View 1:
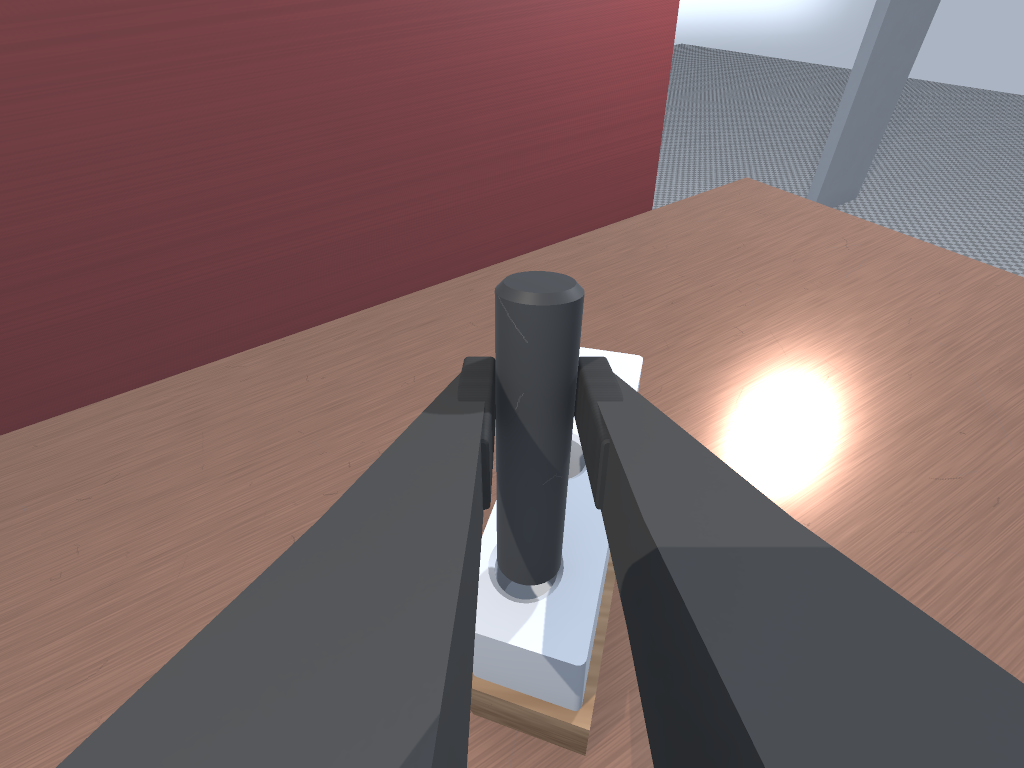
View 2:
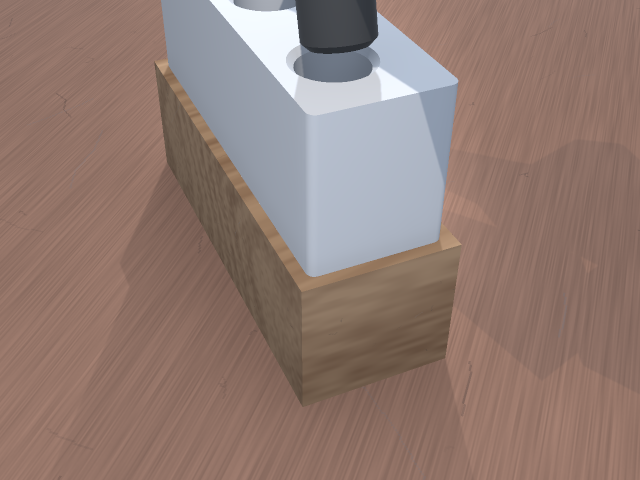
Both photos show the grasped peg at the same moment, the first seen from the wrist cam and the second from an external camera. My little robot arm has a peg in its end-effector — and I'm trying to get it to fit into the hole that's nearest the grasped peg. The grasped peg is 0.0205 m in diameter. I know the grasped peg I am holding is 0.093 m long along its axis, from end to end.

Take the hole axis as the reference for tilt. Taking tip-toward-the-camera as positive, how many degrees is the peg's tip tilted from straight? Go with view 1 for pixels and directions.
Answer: 14 degrees

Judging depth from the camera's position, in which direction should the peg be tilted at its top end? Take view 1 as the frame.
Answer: Toward the camera's position

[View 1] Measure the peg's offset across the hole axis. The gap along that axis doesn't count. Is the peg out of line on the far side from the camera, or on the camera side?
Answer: On the camera side, 1.2 mm.

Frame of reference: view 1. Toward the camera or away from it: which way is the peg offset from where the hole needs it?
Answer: Toward

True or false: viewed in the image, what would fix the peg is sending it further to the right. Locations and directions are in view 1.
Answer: False

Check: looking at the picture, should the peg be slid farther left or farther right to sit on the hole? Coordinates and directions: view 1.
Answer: Farther left

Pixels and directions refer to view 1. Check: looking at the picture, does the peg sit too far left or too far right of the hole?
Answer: Too far right

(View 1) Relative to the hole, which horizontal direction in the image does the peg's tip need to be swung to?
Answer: Right

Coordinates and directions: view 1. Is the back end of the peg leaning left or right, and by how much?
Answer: Right, 6°
